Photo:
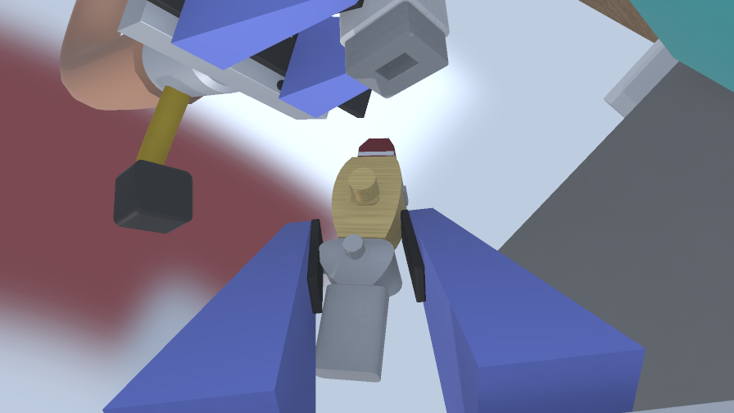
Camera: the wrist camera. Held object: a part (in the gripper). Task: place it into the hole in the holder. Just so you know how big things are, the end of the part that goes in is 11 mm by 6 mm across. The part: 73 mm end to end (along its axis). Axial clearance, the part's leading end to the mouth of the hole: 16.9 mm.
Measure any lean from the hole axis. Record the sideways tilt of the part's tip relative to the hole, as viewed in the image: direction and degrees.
Right, 8°

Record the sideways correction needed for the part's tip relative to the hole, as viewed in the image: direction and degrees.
Left, 8°

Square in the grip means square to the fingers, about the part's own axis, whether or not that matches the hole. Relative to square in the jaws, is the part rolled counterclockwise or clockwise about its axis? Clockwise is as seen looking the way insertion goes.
Counterclockwise

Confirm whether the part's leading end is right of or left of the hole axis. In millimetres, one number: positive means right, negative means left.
-6.8

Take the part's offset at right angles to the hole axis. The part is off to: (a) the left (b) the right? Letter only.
a

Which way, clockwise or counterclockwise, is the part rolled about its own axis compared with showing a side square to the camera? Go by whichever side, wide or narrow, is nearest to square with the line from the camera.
Counterclockwise

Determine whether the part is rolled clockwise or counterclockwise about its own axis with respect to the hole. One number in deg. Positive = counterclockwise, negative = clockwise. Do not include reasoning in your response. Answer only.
-32

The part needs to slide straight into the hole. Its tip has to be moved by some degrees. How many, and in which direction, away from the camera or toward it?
12 degrees, toward the camera.

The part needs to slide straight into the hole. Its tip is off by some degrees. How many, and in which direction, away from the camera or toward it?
12 degrees, away from the camera.

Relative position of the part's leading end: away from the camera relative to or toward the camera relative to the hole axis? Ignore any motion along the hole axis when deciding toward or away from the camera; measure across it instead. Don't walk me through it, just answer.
Away

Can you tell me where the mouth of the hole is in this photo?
(396, 67)

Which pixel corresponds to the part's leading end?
(379, 142)

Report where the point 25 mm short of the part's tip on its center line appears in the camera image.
(370, 207)

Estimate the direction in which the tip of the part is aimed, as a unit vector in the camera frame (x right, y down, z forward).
[0.12, -0.82, 0.56]

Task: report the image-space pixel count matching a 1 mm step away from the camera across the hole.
2.1

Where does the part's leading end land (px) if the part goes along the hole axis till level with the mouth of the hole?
(377, 97)
